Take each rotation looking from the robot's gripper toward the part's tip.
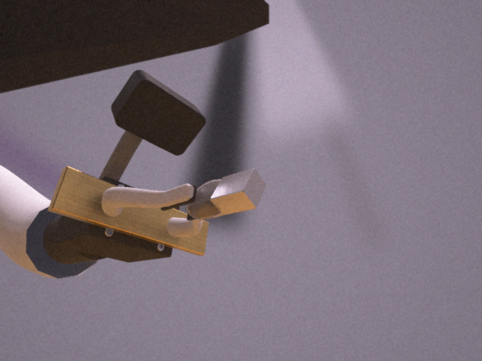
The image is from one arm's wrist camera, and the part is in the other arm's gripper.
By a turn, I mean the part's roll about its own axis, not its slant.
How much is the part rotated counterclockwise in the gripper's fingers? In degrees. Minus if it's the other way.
24
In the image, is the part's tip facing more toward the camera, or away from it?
Toward
